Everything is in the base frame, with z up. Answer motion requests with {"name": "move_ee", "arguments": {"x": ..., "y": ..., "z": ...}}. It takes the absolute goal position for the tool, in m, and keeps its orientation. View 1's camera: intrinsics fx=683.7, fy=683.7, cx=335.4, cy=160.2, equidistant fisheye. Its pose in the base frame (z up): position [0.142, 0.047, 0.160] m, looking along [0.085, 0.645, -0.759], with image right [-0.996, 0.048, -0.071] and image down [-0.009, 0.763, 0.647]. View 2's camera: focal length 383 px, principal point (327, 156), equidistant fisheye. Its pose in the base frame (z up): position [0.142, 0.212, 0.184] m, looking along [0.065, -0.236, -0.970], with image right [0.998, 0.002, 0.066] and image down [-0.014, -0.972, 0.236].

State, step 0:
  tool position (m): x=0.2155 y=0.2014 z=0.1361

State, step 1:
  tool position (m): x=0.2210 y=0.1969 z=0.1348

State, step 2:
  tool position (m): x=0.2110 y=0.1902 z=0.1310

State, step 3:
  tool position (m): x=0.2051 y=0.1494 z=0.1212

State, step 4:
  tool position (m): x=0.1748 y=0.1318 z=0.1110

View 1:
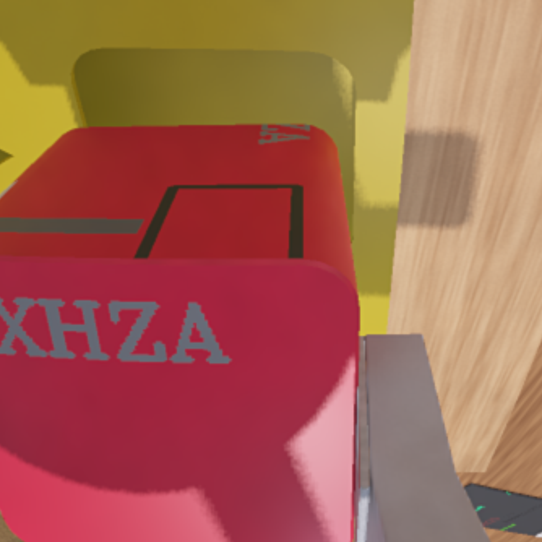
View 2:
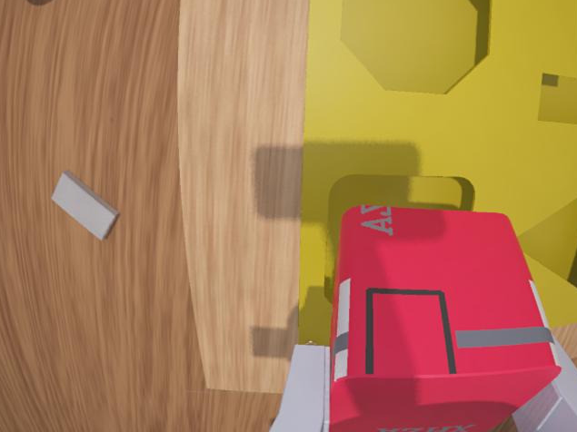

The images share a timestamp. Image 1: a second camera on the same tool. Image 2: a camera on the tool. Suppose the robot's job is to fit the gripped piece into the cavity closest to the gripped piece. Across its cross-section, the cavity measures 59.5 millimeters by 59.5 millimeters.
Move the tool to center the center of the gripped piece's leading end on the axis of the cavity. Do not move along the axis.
{"name": "move_ee", "arguments": {"x": 0.1751, "y": 0.1281, "z": 0.1110}}

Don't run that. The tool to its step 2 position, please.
{"name": "move_ee", "arguments": {"x": 0.2110, "y": 0.1902, "z": 0.1310}}
